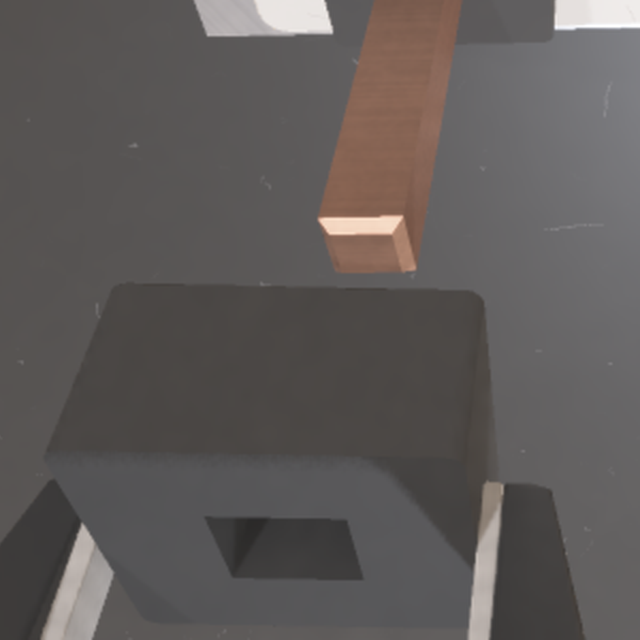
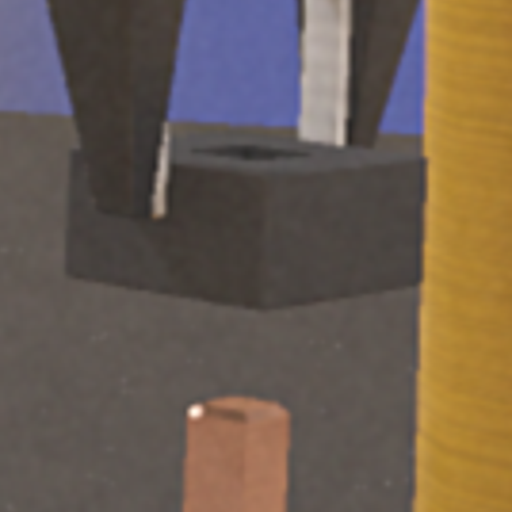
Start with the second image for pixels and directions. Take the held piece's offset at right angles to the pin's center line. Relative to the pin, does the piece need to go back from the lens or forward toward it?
Forward toward the lens, 2.0 mm.
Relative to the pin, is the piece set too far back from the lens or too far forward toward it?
Too far back from the lens, 2.0 mm.
